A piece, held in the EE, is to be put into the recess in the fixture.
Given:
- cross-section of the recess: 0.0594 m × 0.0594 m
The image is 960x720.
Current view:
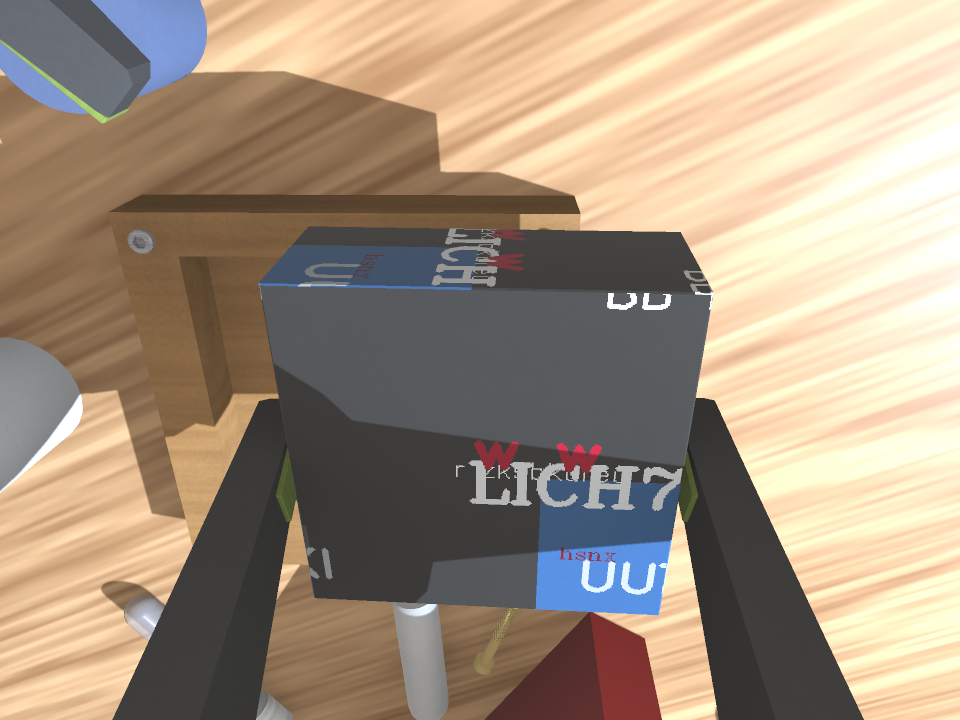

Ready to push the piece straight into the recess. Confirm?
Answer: No. Swing the piece's rear end 2.6° towards the camera, pivoting on its leading end. Move the piece 27.5 mm left and 20.3 mm away from the camera. Then guide it straight in.
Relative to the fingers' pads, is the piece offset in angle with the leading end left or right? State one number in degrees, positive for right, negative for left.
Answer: 3.6
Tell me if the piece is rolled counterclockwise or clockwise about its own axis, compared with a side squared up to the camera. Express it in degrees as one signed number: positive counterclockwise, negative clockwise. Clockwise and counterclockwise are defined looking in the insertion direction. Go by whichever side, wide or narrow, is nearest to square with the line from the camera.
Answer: 5.2
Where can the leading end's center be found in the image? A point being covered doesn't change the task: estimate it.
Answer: [491, 387]
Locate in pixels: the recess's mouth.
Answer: [343, 390]
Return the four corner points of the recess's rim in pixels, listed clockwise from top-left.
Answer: [178, 256], [482, 258], [483, 504], [230, 499]
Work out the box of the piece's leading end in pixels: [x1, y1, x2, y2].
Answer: [308, 225, 680, 519]
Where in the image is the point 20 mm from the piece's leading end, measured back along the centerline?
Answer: [484, 455]
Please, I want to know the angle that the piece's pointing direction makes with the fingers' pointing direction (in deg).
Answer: 17.5°
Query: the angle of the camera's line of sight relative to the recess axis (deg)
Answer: 32.3°
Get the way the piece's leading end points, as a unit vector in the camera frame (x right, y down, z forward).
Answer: [0.07, -0.49, 0.87]
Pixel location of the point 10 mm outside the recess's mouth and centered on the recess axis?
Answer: [333, 415]
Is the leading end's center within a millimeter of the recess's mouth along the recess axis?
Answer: no
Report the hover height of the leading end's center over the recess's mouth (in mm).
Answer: 19.7 mm
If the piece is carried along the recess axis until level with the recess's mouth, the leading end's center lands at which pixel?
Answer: [493, 339]
